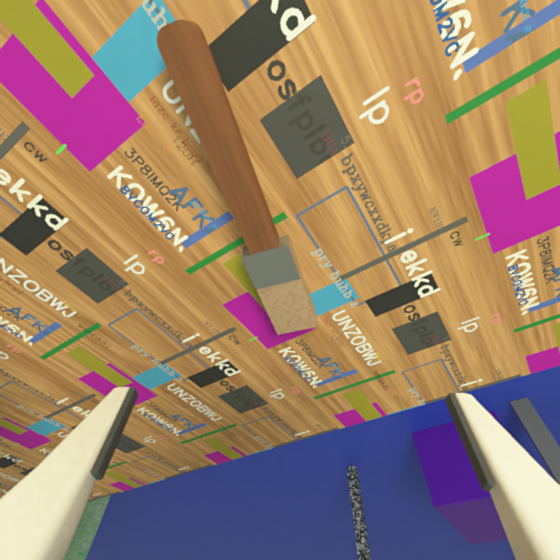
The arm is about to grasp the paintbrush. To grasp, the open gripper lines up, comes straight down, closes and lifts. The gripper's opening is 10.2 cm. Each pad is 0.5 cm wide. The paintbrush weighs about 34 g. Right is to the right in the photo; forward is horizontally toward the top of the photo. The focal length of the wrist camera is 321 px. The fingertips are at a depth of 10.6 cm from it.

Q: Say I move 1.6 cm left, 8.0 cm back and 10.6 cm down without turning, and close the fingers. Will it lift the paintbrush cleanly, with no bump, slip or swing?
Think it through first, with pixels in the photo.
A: Open fingertips: (199, 328) and (336, 329)
Their height above the table: 0.7 cm
Way in: clear.
The fingers overlap it by 0.5 cm from their tips.
They only catch its edge, so the first finger pushes it aside.
Answer: No
